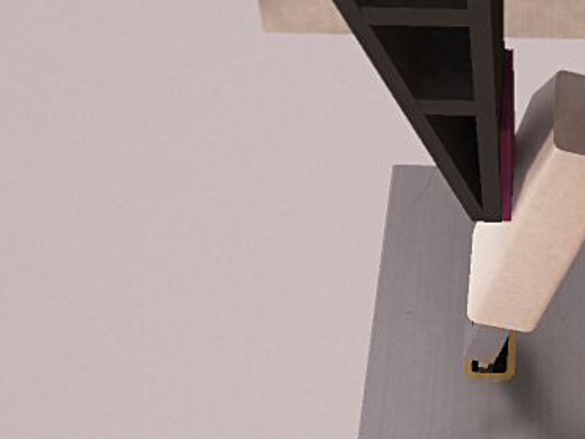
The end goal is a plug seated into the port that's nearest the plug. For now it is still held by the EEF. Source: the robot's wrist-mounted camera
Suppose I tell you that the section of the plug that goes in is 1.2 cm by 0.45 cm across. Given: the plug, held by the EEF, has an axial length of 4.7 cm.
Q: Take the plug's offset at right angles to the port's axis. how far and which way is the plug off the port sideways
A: 1.4 mm left

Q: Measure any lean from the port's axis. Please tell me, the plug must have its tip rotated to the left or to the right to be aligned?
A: To the right.

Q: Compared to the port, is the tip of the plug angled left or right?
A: Left.

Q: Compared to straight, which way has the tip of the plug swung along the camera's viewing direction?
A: Away from the camera

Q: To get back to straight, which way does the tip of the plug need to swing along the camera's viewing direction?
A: Toward the camera
